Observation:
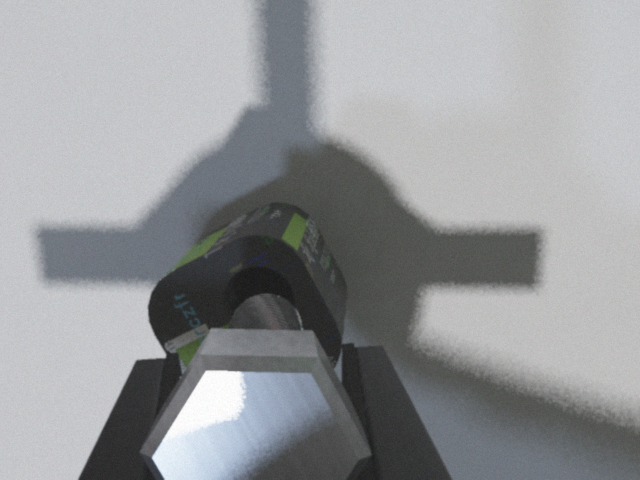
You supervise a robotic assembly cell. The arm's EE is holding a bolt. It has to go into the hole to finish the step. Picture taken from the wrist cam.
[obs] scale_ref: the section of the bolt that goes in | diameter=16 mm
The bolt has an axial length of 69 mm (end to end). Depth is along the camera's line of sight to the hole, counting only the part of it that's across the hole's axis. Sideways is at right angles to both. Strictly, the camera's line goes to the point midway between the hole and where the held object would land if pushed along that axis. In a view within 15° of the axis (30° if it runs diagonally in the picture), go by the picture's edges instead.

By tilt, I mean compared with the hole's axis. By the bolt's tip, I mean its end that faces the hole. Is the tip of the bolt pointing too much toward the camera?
No
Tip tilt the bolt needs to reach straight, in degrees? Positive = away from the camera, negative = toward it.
-10°
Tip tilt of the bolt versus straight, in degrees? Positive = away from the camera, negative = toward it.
+10°
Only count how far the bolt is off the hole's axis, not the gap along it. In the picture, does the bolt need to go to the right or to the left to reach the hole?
It needs to go to the left.
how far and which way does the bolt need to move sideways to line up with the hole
4.0 mm left
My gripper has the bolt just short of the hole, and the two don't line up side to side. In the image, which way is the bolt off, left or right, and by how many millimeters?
Right, 4.0 mm
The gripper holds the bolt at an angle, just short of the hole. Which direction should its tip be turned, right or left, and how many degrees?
Right, 4 degrees
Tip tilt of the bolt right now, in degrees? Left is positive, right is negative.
+4°
